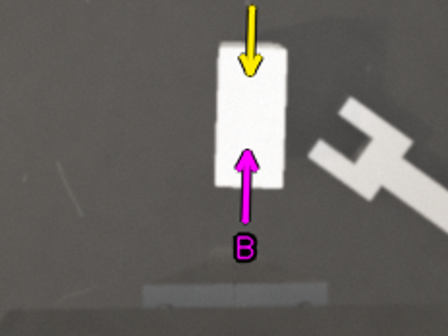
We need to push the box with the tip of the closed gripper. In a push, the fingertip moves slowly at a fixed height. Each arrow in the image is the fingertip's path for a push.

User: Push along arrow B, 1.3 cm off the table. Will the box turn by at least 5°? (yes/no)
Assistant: no

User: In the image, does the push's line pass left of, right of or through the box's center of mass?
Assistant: Through it

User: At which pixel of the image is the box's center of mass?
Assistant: [249, 109]
